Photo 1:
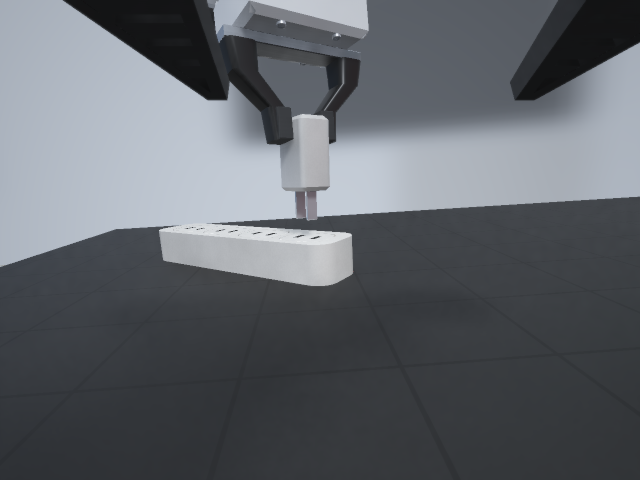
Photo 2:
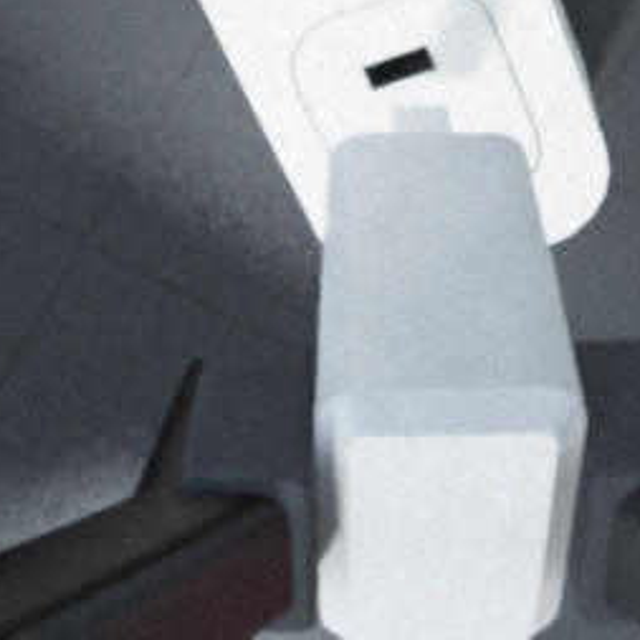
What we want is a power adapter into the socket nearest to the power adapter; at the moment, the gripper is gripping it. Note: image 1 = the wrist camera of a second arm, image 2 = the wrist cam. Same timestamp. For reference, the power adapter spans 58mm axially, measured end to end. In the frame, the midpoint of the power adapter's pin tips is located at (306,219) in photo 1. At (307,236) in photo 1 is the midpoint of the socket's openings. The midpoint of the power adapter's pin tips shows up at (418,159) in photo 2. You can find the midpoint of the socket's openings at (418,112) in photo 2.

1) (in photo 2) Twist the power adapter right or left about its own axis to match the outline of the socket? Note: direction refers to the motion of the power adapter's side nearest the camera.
left
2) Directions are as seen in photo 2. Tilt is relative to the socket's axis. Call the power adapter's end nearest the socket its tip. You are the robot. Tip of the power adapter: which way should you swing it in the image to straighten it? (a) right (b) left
a
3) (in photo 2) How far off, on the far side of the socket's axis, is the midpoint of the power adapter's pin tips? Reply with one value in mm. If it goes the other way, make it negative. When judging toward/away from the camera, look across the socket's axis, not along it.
0
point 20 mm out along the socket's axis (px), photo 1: (305,203)
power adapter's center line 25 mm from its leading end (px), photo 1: (304,176)
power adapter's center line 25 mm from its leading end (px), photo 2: (428,293)
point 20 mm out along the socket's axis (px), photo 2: (418,204)
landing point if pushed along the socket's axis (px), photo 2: (418,112)
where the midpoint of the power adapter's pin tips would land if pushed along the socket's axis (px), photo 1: (307,236)
